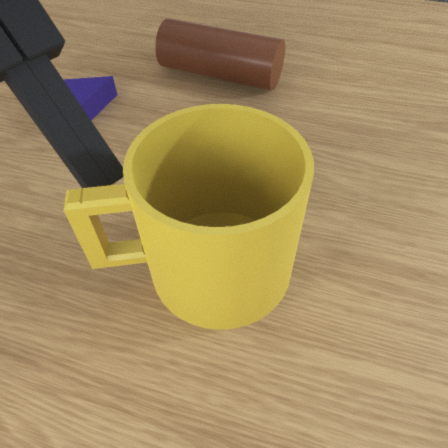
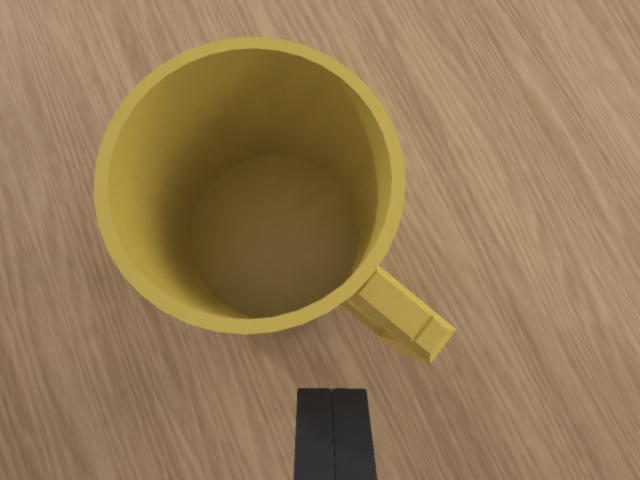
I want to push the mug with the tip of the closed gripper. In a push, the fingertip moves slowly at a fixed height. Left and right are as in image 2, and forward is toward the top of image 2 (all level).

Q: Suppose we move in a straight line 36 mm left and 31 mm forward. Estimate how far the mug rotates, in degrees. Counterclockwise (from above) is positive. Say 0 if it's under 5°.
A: -19
